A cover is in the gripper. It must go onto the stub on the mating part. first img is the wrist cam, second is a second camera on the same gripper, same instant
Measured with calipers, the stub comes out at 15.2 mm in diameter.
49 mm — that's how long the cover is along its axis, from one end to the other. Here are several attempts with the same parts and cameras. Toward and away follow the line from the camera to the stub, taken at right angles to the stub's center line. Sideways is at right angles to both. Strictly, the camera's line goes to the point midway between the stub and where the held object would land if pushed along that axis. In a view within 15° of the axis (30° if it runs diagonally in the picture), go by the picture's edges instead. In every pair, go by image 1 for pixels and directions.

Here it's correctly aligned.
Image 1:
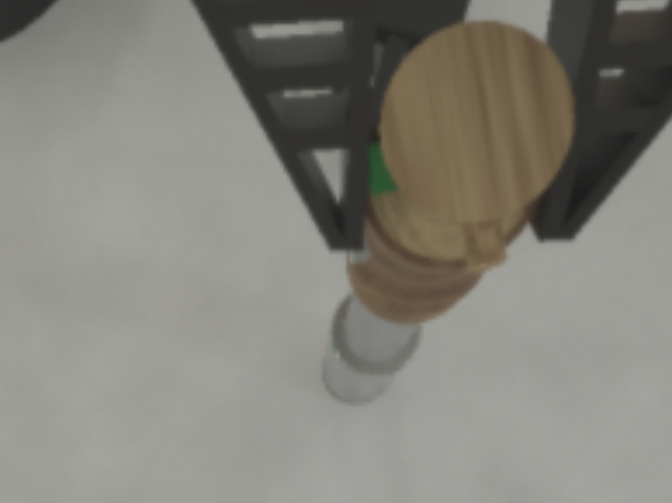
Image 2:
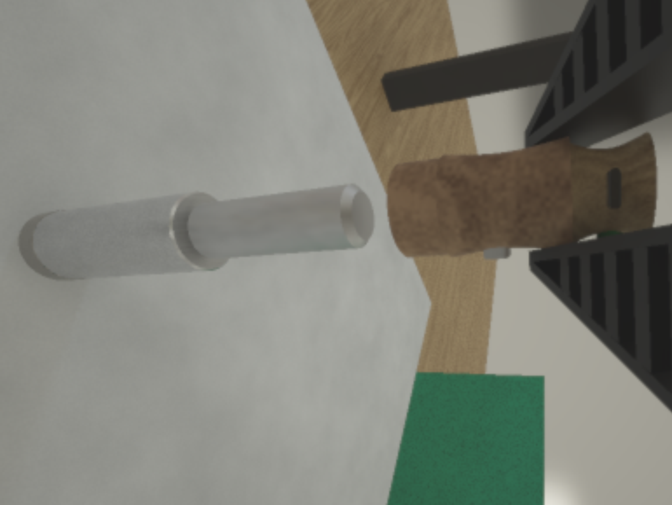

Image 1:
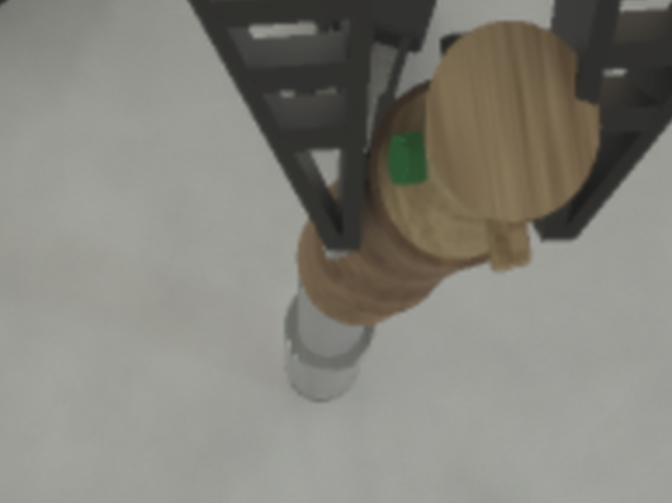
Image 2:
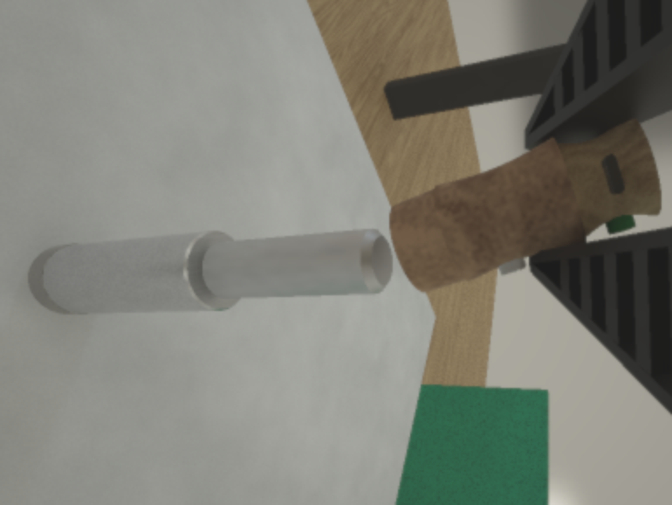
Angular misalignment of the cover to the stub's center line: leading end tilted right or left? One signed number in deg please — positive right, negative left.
-14
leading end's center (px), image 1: (358, 260)
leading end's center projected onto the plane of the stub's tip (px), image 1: (355, 272)

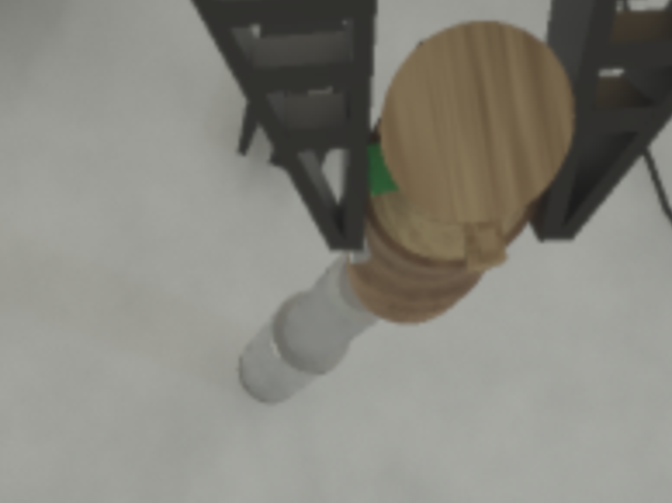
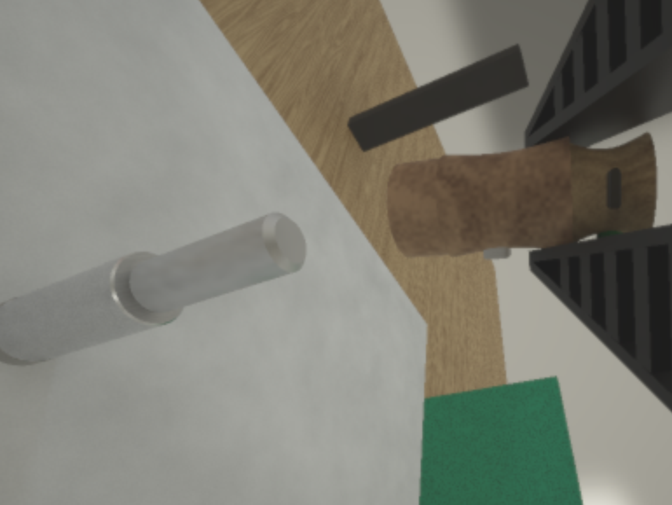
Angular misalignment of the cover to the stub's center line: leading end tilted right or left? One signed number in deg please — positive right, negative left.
+12
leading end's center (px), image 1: (410, 258)
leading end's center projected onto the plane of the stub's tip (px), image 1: (360, 301)

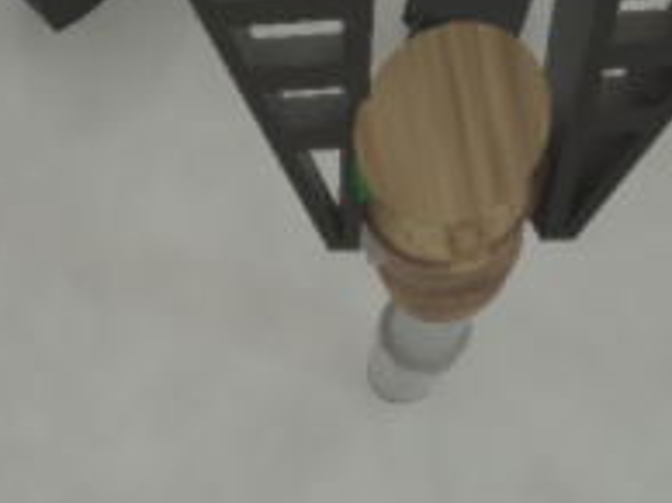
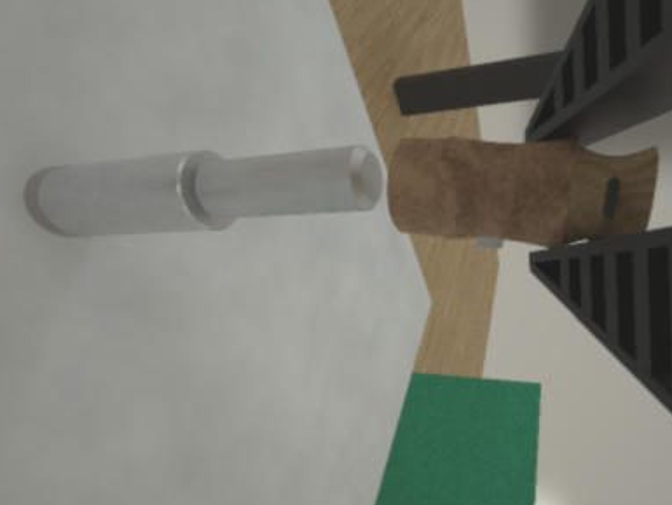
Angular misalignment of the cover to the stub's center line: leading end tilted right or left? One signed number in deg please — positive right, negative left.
+6
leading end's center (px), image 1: (445, 257)
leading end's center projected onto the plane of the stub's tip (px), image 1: (438, 271)

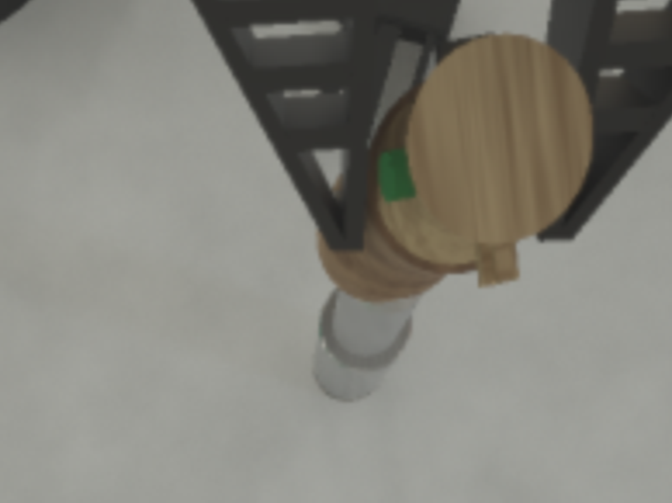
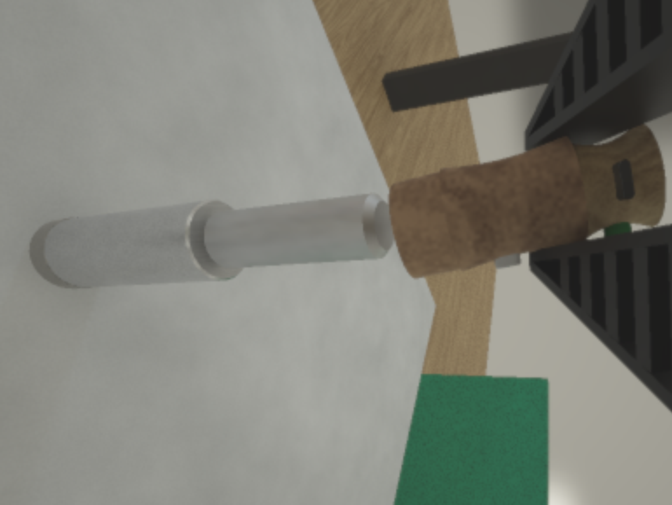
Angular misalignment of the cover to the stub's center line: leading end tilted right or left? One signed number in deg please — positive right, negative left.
-11
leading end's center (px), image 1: (379, 235)
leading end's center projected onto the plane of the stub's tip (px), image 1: (375, 246)

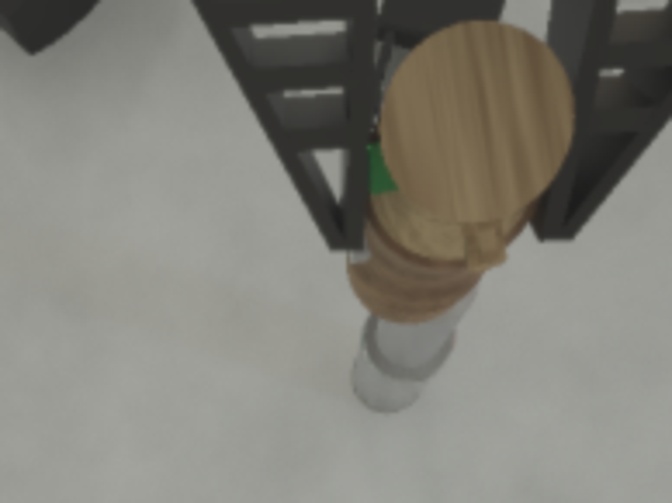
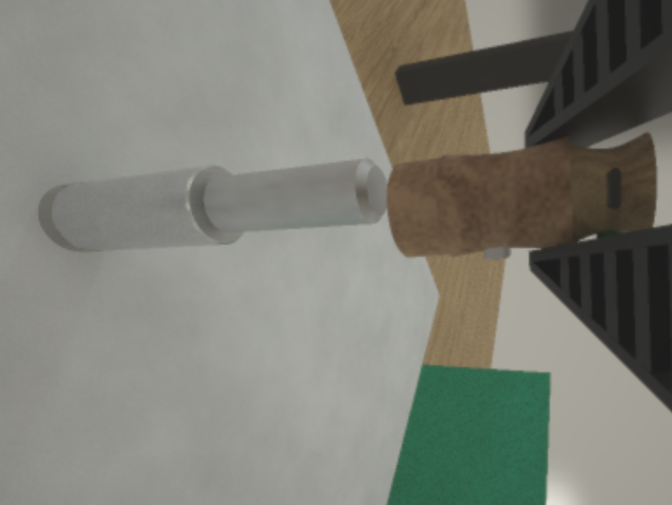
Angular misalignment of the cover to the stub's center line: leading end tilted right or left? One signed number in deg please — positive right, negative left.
-2
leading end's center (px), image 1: (410, 258)
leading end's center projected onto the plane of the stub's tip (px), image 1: (405, 271)
